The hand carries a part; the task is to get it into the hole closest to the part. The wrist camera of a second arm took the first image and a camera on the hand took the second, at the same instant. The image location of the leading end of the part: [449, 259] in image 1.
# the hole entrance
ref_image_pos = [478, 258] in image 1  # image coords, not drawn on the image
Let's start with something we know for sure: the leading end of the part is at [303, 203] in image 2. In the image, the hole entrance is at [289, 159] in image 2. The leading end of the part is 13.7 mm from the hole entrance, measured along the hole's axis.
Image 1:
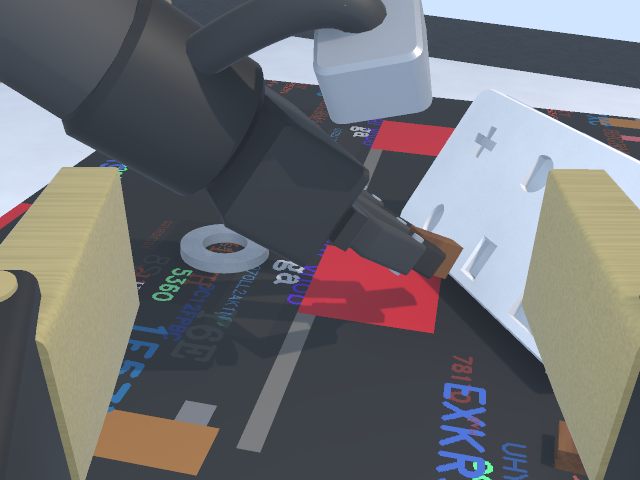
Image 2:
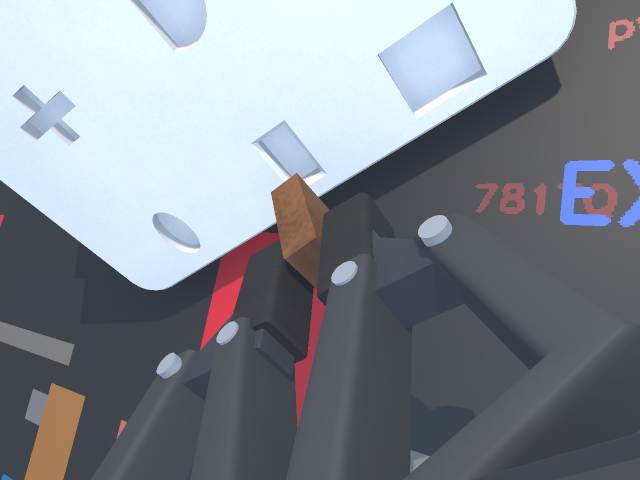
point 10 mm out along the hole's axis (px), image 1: [463, 250]
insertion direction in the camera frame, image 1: [0.78, 0.36, 0.51]
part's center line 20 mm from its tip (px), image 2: [317, 250]
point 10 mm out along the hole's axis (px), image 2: [287, 177]
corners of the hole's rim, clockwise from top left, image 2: [257, 144], [283, 126], [321, 173], [295, 189]
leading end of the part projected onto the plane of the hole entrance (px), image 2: [304, 175]
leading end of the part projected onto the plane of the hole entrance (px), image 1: [470, 270]

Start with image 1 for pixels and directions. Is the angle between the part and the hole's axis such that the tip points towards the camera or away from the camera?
away

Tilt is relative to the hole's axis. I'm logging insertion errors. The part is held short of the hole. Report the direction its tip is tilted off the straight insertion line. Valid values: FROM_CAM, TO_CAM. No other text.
FROM_CAM

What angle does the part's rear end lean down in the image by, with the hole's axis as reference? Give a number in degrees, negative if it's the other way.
6

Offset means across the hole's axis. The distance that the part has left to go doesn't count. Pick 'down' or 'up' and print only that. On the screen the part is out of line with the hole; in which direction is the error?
down

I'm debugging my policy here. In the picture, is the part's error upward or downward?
Downward

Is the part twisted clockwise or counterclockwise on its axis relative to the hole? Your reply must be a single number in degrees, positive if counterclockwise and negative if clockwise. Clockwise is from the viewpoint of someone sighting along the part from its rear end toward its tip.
0

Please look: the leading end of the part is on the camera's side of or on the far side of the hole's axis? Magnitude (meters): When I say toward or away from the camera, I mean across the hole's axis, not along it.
far side, 0.0010 m
